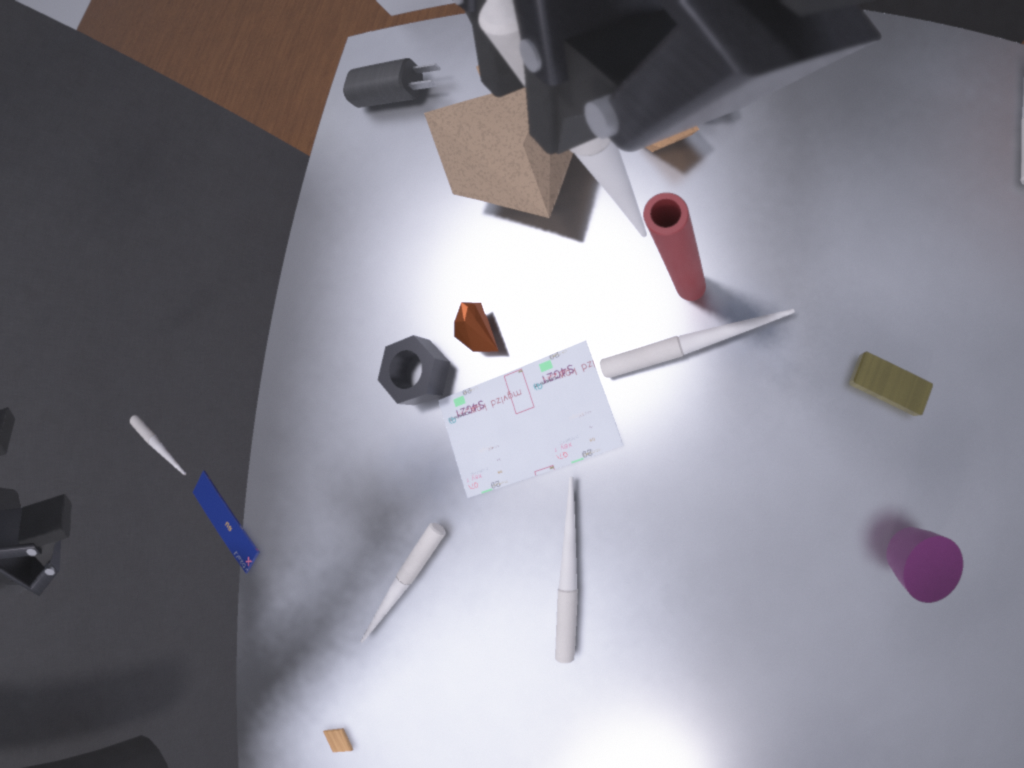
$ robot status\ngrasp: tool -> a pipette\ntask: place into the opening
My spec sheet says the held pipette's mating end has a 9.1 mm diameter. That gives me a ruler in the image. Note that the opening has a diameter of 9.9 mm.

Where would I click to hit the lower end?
(644, 234)
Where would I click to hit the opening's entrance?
(665, 213)
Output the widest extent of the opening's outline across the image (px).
31 px
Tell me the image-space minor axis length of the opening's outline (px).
29 px
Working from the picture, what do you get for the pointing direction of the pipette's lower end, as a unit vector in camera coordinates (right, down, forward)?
[0.40, 0.11, 0.91]
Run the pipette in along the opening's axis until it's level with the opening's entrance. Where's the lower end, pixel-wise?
(653, 252)
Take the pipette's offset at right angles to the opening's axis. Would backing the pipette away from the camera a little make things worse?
No
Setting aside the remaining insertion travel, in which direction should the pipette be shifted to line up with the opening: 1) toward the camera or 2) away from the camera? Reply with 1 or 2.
2
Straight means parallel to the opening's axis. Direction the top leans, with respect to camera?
Away from the camera.
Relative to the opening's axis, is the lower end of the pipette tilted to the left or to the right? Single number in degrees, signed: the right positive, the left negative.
1
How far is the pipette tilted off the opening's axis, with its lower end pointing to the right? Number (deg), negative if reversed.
1
